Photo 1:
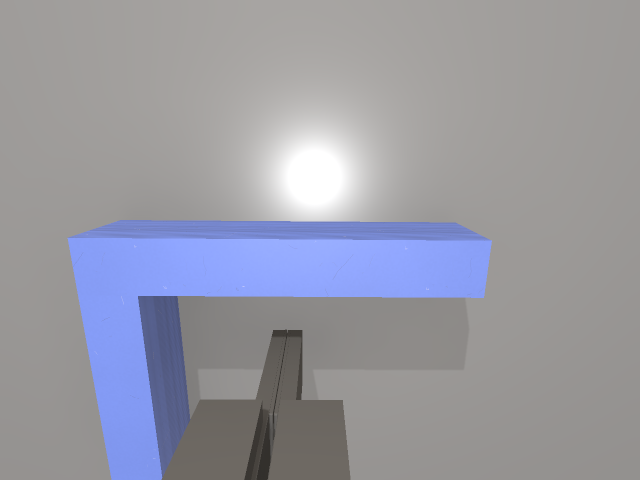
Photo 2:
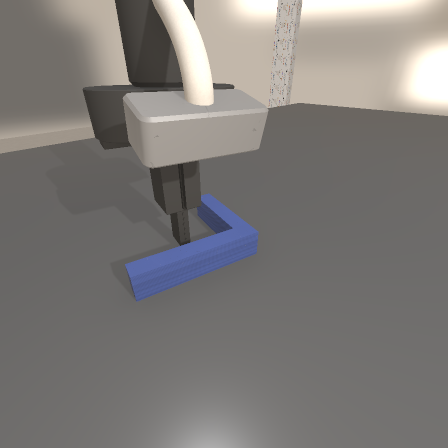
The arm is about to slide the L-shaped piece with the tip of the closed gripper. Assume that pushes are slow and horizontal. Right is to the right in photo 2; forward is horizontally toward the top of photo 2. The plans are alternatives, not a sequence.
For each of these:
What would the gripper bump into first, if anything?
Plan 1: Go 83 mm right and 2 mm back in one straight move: The L-shaped piece
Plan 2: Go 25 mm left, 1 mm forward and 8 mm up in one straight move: Nothing
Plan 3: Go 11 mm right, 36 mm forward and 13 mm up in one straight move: Nothing
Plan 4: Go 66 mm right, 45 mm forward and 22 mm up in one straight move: The L-shaped piece
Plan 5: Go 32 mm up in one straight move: Nothing
